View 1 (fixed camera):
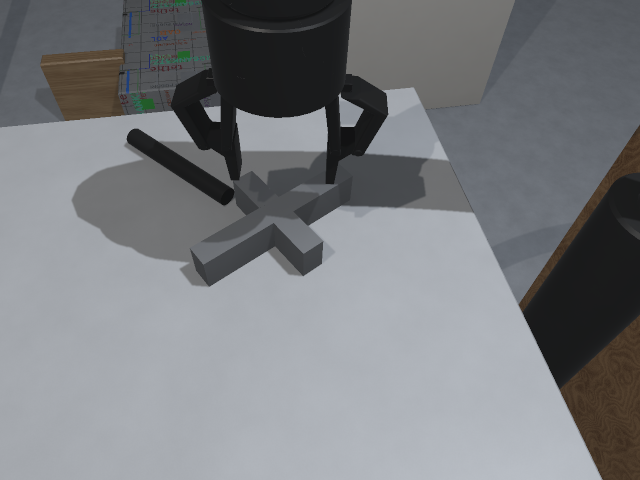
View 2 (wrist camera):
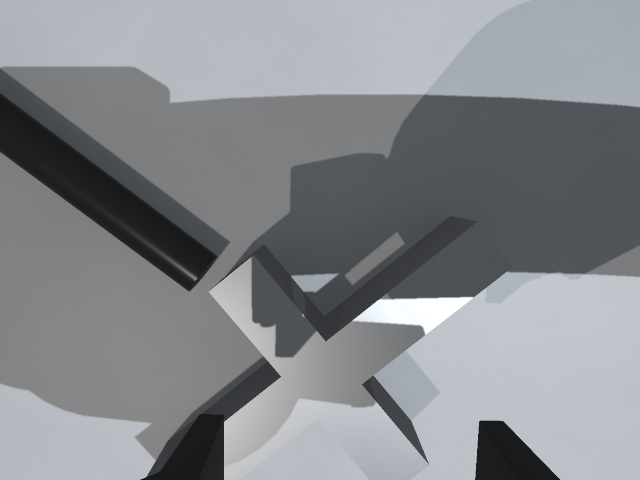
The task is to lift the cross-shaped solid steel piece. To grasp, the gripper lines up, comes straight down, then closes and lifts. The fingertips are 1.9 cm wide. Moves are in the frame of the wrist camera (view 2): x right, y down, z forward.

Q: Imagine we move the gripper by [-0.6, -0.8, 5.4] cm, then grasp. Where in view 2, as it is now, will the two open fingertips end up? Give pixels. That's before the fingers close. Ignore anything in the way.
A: [237, 361] and [408, 365]

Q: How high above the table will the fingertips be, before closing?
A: 1.8 cm

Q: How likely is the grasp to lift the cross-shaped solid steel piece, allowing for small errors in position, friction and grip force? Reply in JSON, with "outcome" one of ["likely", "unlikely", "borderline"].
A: {"outcome": "likely"}
